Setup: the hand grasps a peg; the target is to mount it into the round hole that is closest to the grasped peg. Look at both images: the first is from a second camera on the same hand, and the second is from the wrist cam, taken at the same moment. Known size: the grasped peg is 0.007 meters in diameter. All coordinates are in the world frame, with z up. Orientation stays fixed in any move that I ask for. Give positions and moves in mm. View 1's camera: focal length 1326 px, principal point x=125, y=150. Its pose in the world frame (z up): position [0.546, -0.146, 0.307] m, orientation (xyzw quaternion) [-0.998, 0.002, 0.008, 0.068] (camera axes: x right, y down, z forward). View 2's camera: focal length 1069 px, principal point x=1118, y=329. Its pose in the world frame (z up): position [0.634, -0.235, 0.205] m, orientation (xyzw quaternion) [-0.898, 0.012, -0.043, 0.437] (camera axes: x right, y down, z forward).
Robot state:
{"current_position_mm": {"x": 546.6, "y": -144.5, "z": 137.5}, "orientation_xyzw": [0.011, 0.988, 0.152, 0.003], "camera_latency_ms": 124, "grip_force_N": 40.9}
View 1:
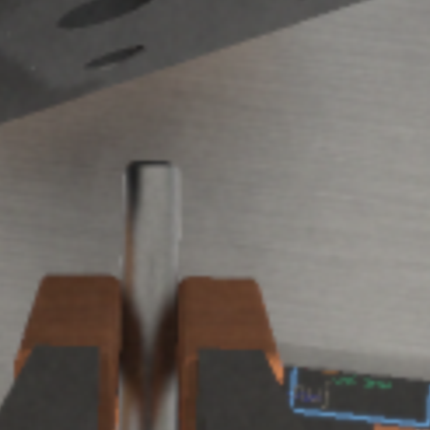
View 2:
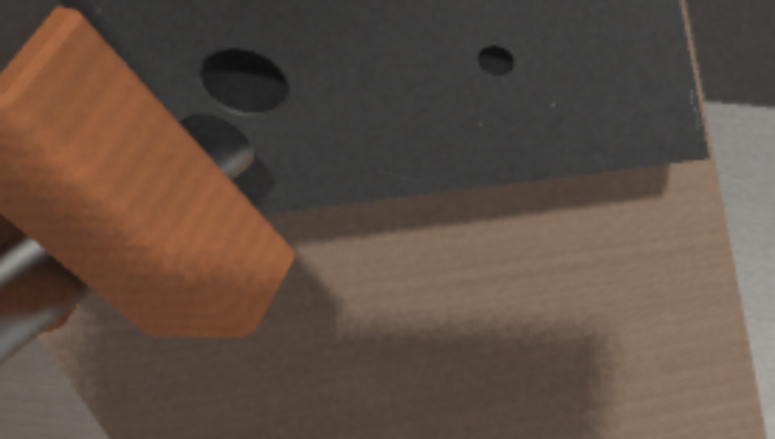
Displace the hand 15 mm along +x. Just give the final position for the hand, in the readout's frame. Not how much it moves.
{"x": 561.6, "y": -144.5, "z": 137.5}
